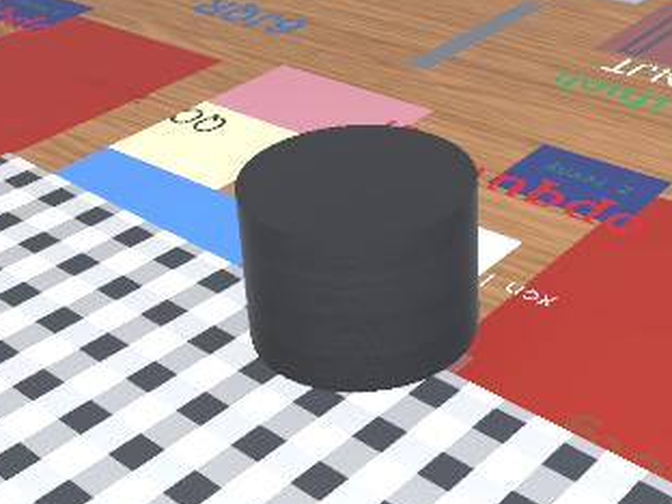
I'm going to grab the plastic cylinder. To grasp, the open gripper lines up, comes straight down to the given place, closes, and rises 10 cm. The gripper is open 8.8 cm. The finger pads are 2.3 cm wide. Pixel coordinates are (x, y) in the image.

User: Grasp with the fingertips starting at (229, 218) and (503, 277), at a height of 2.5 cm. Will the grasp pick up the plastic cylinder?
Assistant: Yes
